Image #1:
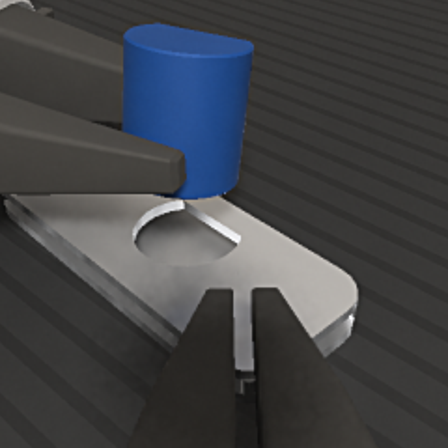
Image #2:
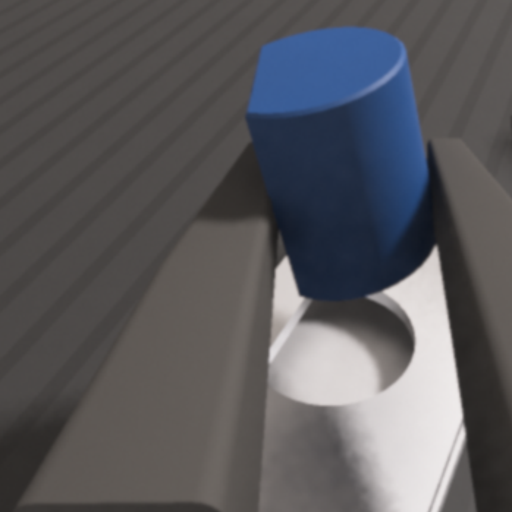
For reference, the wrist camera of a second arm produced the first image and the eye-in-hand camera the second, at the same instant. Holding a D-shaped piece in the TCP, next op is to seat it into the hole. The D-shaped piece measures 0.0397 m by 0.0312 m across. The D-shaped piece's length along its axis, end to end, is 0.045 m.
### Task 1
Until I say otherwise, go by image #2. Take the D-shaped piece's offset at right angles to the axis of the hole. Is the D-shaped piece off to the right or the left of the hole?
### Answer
It's off to the right.
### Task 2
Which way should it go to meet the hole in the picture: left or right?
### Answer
Left
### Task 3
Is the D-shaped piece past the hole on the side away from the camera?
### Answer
Yes
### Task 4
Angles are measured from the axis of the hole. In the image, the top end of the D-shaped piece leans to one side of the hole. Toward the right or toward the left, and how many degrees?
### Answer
Toward the left, 11°
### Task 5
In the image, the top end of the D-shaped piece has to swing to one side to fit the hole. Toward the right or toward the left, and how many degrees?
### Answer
Toward the right, 11°
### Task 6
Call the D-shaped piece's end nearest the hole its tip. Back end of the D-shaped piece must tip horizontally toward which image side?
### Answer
Right
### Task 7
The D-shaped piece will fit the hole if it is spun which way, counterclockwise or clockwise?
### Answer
clockwise
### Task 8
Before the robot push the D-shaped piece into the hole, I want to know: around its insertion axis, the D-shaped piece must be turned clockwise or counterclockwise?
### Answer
Clockwise
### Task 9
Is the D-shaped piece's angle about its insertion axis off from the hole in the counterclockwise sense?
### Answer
Yes.
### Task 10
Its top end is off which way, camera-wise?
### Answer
Away from the camera.
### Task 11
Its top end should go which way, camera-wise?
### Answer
Toward the camera.
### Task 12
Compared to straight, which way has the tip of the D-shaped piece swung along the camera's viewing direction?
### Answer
Toward the camera
